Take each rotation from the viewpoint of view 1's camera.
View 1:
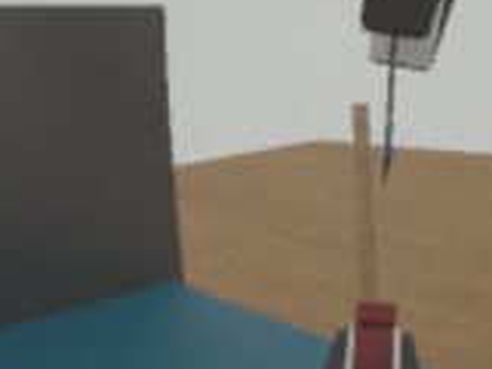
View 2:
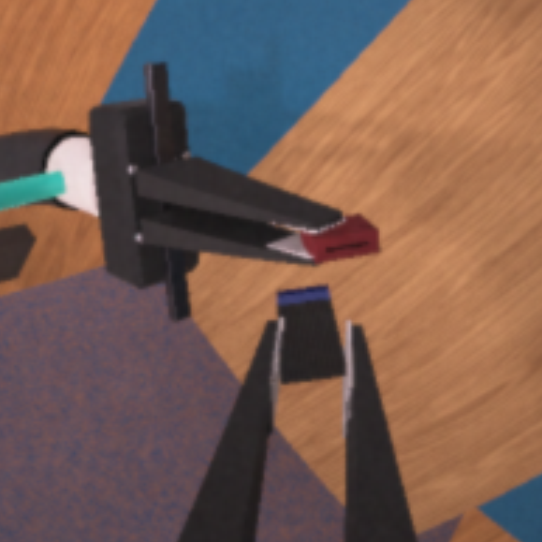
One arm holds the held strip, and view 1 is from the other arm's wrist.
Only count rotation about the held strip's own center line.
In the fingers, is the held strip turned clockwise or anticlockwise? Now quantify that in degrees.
Clockwise, 10°
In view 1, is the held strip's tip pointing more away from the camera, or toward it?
Toward
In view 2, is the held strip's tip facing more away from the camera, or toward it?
Away
